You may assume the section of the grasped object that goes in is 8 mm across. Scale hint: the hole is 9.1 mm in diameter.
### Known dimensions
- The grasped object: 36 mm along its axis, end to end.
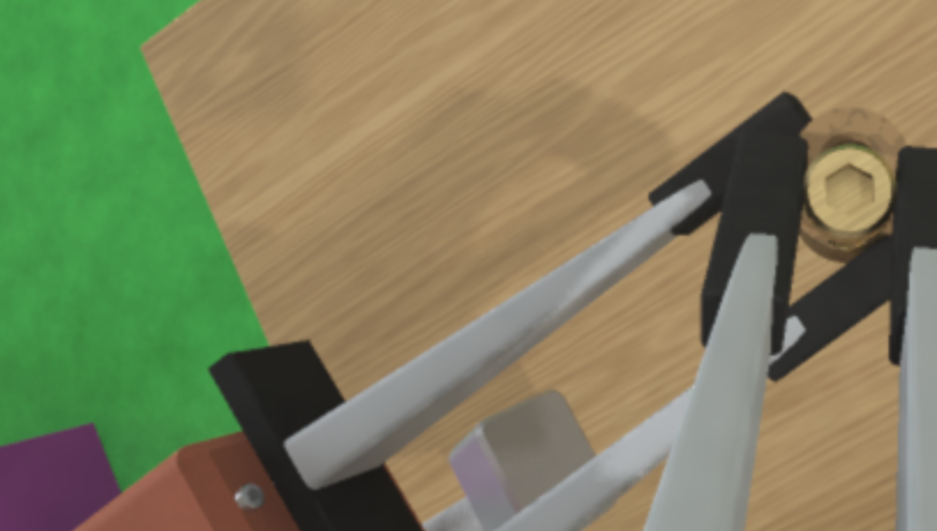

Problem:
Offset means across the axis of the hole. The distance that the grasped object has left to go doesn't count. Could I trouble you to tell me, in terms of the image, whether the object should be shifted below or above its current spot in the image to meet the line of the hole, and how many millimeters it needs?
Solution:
Above, 10 mm
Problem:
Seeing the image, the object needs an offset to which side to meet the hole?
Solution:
The right
